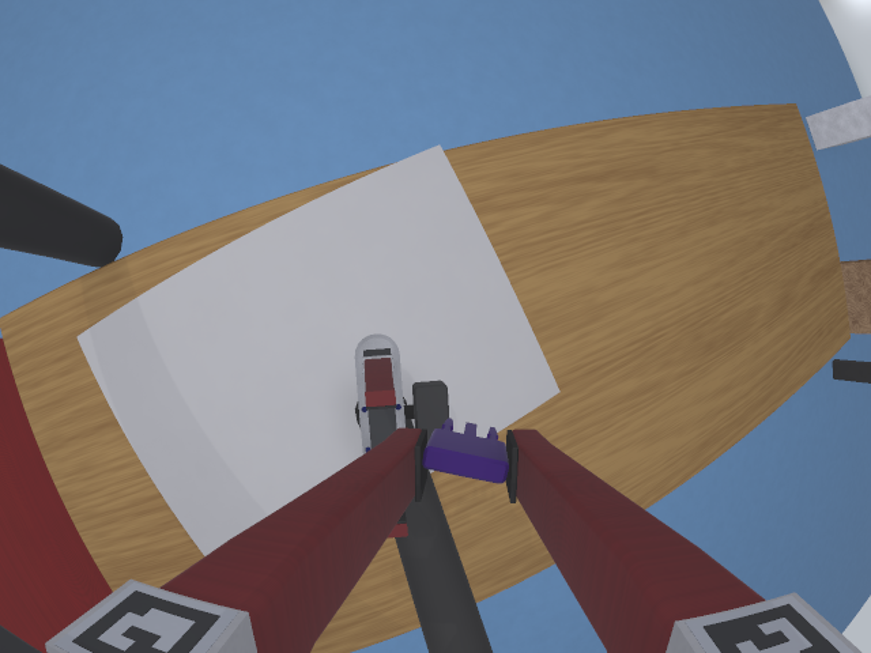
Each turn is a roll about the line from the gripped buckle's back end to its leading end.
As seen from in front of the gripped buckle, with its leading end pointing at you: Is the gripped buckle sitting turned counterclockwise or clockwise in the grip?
Counterclockwise

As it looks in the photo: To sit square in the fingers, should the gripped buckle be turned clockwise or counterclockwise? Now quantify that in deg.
Counterclockwise, 11°

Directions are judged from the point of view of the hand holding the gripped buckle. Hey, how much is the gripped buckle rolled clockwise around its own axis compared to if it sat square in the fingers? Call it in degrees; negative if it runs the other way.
11
